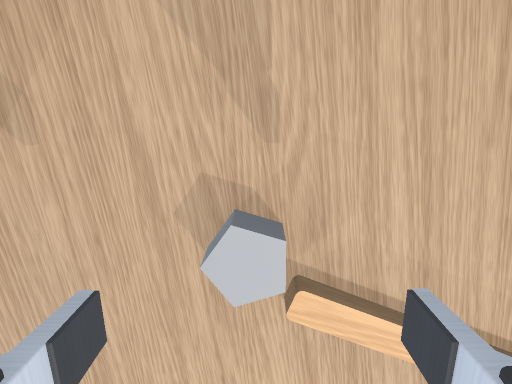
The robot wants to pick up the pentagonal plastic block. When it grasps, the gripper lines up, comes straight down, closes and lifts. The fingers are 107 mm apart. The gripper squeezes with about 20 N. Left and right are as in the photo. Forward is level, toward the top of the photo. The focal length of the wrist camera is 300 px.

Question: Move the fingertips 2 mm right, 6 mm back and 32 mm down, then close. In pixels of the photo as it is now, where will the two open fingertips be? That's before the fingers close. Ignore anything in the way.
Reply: [144, 283] and [373, 282]

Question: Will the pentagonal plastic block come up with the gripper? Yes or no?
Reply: No
